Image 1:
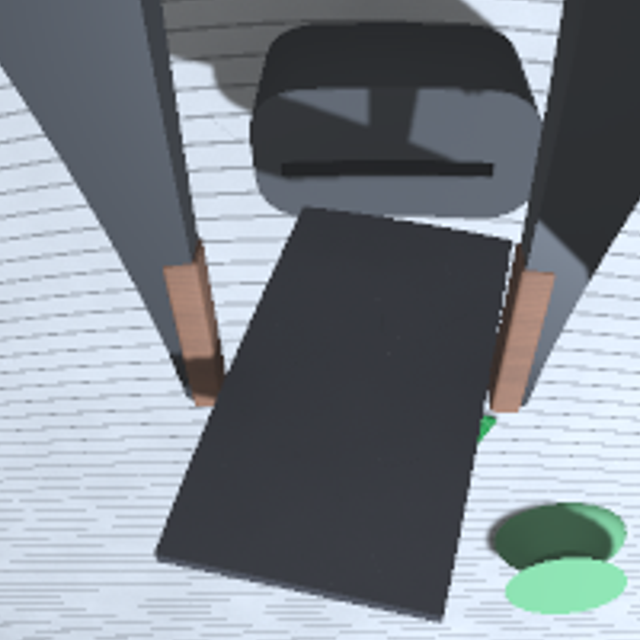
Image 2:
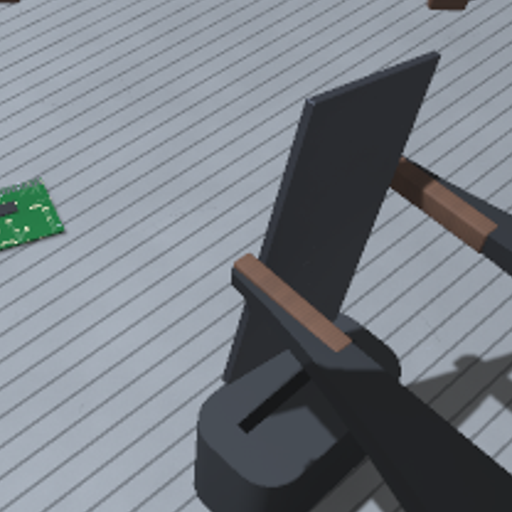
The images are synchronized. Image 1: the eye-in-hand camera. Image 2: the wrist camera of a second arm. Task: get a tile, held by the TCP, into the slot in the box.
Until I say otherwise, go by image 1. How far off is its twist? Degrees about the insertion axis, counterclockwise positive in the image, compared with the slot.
-2

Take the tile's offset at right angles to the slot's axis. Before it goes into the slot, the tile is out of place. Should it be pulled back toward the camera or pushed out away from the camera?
Pulled back

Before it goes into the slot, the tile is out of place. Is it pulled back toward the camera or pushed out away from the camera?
Pushed out

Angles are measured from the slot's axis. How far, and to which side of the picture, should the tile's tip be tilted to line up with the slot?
12° to the left

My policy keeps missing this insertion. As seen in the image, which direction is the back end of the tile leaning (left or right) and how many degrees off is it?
Left, 12 degrees

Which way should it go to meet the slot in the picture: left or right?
Left

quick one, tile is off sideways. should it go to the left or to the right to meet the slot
to the left
